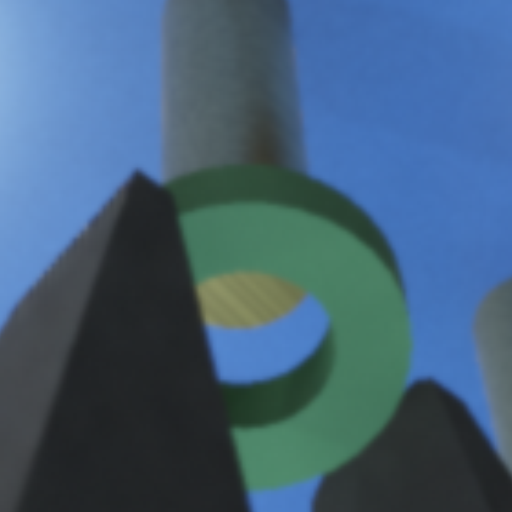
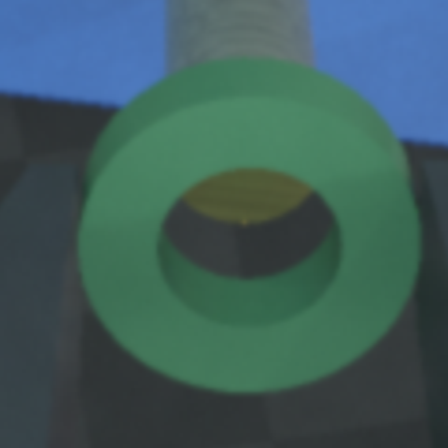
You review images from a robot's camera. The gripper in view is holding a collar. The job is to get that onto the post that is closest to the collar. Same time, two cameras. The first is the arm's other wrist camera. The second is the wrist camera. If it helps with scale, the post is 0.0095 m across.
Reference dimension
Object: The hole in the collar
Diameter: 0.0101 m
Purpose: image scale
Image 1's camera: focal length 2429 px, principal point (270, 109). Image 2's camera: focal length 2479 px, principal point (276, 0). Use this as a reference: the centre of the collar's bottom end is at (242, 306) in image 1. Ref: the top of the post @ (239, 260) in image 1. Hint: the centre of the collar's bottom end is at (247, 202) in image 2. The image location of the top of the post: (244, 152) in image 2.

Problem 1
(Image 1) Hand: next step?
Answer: It's lined up and straight, so push it straight on.
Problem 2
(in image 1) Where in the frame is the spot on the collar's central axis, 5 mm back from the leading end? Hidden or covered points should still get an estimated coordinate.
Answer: (245, 351)
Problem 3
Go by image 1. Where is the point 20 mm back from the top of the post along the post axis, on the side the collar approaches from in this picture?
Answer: (249, 446)
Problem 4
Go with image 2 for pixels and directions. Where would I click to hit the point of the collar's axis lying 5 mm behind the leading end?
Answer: (250, 248)
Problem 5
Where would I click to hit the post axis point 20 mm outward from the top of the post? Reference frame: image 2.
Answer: (254, 342)
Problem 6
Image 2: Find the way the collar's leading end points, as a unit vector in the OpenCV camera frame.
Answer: [-0.04, -0.43, 0.90]
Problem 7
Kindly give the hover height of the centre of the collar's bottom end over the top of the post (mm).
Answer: 5.6
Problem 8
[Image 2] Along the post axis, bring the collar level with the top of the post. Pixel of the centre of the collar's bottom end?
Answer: (244, 154)
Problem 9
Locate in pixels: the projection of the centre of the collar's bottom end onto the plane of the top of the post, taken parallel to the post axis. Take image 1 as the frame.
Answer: (240, 259)
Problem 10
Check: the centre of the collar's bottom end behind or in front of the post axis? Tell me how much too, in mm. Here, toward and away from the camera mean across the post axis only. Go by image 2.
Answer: 0.1 mm behind
